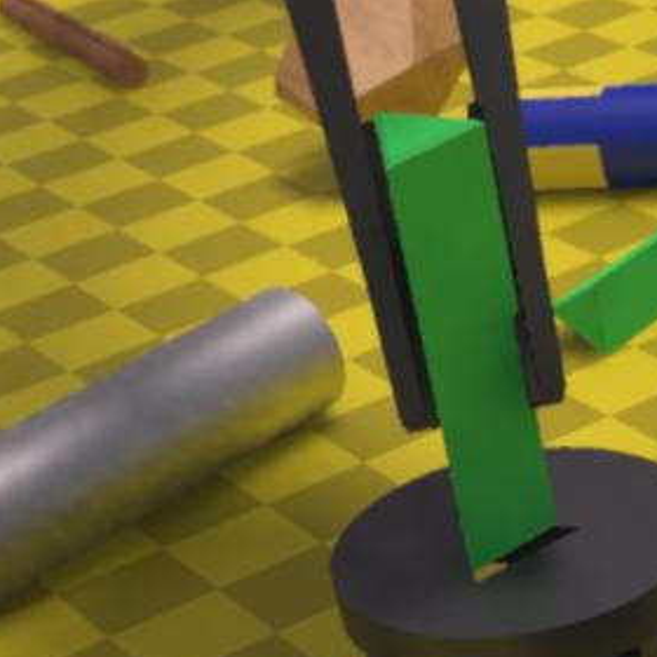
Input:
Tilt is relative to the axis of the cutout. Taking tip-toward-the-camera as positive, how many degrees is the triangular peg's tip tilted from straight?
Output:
-7 degrees
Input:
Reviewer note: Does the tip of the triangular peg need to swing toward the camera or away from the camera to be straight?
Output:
The tip needs to swing 7° toward the camera.
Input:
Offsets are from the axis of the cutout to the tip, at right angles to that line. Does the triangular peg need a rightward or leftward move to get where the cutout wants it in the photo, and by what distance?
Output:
Rightward, 1.2 mm
